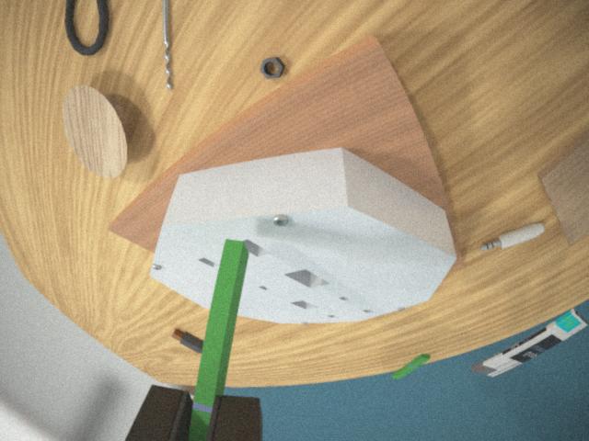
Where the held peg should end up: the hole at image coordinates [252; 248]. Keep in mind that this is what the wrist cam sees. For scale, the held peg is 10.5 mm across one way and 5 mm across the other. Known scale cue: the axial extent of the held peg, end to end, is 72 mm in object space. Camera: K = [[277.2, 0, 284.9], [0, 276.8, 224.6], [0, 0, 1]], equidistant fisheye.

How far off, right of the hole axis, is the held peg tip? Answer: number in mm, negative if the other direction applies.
-4.7
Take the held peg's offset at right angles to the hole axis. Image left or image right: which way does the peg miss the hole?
Image left
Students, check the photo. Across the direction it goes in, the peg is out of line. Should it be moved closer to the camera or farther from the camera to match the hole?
Farther
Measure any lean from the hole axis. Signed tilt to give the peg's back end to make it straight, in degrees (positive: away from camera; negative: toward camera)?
-9°
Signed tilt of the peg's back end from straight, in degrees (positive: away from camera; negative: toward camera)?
+9°
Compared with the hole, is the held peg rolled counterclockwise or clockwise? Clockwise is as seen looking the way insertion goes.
Clockwise
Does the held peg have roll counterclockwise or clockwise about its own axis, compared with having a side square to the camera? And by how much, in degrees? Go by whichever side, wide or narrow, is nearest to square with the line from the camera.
Counterclockwise, 15 degrees
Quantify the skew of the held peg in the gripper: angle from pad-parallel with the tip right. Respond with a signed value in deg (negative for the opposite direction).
8
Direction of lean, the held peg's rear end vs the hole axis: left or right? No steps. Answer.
Left
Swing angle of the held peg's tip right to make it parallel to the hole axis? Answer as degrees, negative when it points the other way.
-4
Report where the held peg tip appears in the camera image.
(238,246)
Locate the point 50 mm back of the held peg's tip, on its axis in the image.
(206,419)
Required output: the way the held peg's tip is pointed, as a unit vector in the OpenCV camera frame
[0.15, -0.91, 0.39]
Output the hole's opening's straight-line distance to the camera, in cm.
9.6 cm
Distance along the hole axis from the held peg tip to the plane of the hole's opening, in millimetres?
7.0 mm
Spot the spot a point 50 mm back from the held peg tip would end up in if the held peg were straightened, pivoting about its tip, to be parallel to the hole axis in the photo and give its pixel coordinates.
(216,429)
